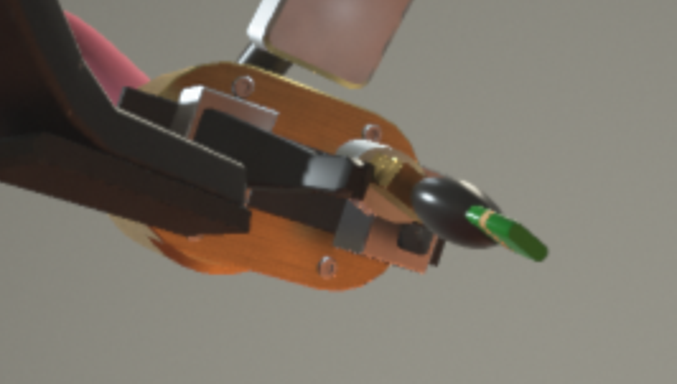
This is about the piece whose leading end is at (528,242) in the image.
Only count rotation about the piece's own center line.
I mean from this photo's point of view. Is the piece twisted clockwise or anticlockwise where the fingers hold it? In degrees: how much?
Clockwise, 16.6°

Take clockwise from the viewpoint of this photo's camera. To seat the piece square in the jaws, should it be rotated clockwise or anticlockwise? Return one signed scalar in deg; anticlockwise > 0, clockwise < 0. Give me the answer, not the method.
16.6

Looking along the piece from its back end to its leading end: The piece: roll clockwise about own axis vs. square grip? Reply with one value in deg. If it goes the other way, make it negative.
-16.6
